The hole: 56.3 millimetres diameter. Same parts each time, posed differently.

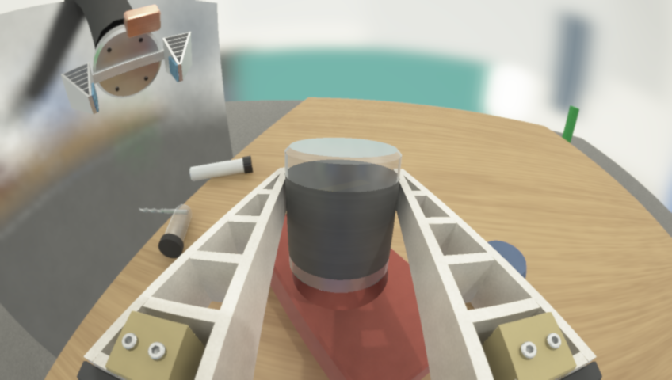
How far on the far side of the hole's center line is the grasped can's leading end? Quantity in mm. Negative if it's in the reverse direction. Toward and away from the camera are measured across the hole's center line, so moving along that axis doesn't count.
-10.8

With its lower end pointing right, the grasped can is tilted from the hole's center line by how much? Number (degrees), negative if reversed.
-1.1

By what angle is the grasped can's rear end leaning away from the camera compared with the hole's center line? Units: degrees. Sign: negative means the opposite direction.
11.8

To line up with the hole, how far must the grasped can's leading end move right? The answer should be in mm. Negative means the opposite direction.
1.0
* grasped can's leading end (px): (338, 263)
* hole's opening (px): (340, 270)
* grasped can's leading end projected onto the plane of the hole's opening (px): (338, 284)

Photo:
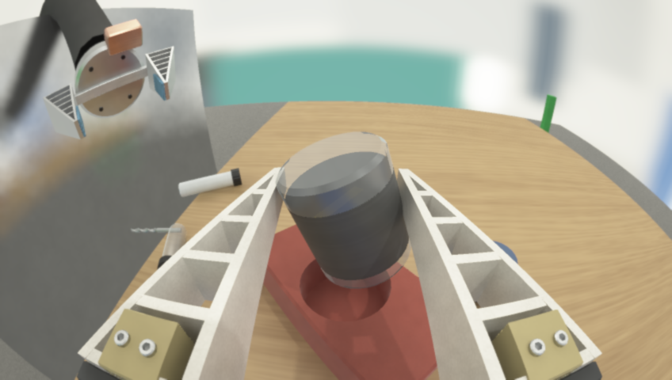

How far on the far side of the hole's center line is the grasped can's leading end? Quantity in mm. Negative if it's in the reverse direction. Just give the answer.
-0.5

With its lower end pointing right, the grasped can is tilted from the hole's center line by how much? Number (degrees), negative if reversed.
18.4

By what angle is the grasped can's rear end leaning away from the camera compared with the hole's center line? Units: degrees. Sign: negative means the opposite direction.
-2.0

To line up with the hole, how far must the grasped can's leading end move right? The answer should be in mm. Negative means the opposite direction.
-10.5
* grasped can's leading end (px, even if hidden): (365, 252)
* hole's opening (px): (345, 282)
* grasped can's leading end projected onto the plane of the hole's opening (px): (362, 284)

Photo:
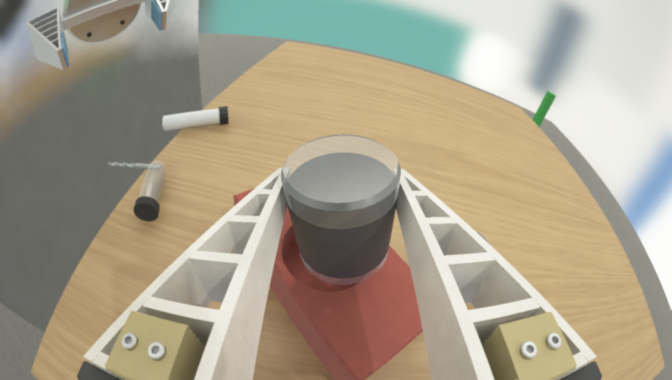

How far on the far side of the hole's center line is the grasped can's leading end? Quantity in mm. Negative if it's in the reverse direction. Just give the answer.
-2.9

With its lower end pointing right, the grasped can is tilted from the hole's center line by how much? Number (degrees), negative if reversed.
12.8

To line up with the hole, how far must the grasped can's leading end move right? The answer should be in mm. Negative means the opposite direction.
-8.9
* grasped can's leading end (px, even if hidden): (344, 247)
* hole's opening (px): (327, 249)
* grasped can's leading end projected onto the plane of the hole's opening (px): (340, 257)
